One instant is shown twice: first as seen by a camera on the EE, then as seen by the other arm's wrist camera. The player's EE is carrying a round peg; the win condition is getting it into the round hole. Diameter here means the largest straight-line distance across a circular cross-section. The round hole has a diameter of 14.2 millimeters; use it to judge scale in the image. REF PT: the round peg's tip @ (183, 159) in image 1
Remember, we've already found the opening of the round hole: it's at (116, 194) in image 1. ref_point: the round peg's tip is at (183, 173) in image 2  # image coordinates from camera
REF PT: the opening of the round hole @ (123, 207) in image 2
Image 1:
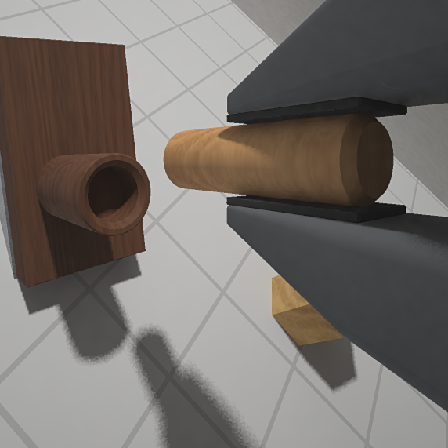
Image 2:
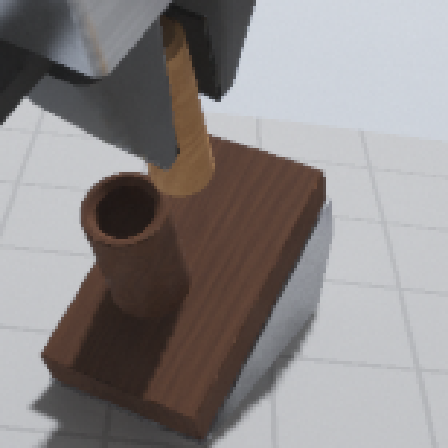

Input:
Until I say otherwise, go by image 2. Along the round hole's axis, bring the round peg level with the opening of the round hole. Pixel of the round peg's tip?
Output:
(191, 201)

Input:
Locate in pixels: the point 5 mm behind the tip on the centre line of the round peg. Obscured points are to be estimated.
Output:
(179, 159)

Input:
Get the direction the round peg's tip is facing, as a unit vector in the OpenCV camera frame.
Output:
[0.18, 0.48, 0.86]

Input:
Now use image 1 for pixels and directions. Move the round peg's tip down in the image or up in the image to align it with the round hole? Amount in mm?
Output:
Down, 9.8 mm

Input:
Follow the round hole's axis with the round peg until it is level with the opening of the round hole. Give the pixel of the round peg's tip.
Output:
(158, 159)

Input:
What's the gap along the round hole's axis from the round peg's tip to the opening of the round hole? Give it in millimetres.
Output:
10.8 mm

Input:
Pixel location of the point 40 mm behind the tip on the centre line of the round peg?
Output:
(345, 159)

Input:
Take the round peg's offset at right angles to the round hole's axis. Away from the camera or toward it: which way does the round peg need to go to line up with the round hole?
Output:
toward

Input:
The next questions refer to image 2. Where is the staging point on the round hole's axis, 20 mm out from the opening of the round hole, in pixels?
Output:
(105, 155)

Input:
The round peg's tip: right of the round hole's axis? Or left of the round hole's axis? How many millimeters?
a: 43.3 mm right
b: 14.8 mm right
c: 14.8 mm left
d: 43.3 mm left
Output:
b

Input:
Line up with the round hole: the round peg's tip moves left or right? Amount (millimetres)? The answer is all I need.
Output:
Left, 14.8 mm
